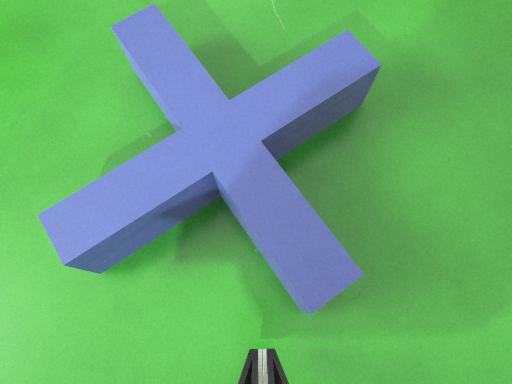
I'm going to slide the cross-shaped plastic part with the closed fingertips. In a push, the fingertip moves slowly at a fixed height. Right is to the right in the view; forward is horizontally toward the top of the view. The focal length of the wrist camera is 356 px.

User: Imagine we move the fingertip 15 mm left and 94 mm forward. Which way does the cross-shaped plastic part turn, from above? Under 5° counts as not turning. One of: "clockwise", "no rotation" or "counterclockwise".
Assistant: no rotation
